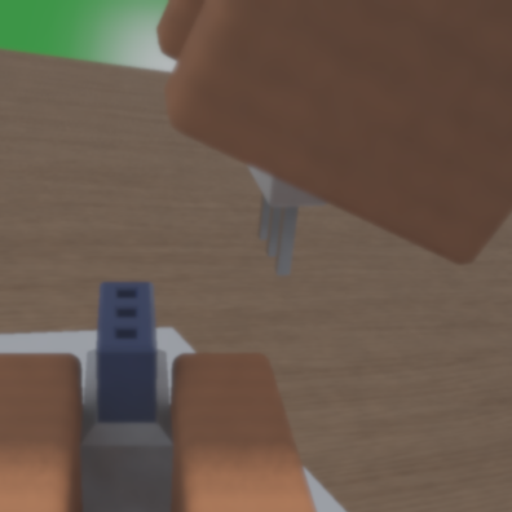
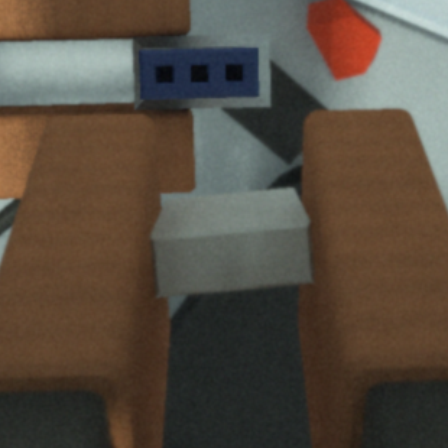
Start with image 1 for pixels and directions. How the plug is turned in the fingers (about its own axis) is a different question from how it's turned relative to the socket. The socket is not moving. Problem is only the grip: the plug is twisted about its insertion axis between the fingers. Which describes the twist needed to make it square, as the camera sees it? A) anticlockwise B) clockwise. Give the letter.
B
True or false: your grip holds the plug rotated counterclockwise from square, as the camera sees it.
True
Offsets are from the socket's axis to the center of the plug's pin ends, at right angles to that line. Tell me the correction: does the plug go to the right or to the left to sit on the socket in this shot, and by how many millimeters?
To the left, 12 millimeters
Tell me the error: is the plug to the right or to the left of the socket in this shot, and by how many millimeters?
To the right, 12 millimeters
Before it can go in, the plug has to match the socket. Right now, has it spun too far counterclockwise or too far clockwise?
counterclockwise
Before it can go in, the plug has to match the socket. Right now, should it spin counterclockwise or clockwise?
clockwise
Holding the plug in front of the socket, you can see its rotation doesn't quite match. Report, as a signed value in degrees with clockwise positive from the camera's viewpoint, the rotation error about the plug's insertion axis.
-3.9 degrees
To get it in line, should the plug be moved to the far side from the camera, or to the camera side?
To the camera side, 4 mm.
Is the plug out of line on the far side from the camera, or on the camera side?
On the far side from the camera, 4 mm.
